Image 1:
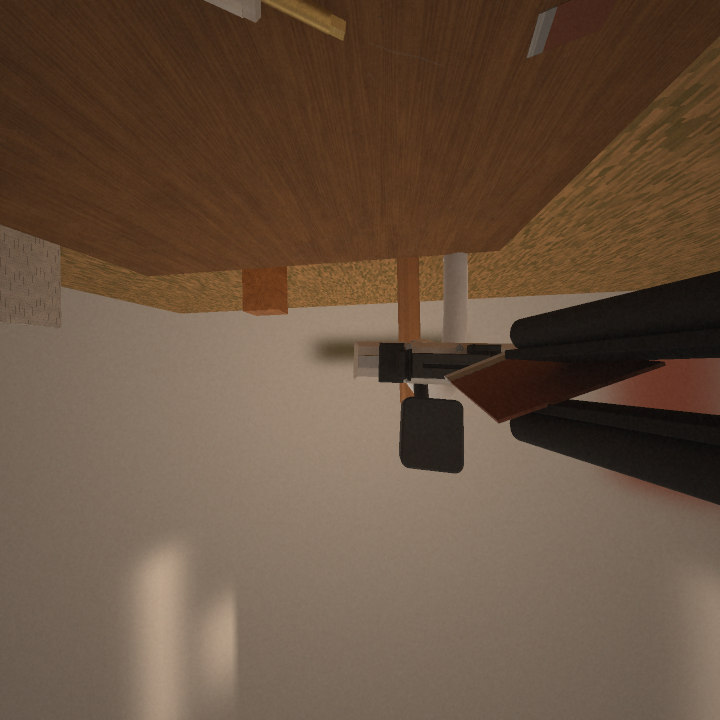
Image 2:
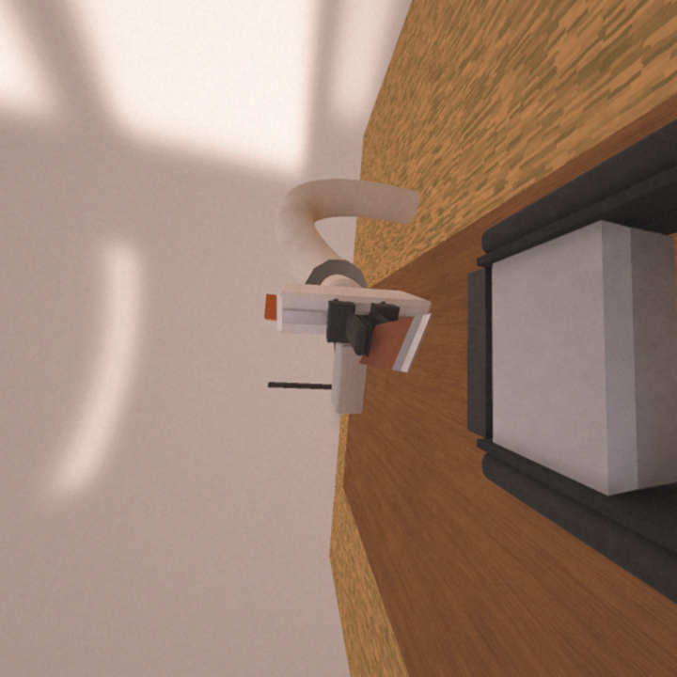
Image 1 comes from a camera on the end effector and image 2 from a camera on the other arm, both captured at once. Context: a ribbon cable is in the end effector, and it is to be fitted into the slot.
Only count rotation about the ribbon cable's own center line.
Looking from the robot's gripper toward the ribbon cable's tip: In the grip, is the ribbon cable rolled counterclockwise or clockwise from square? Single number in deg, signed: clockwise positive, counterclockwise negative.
-25.2
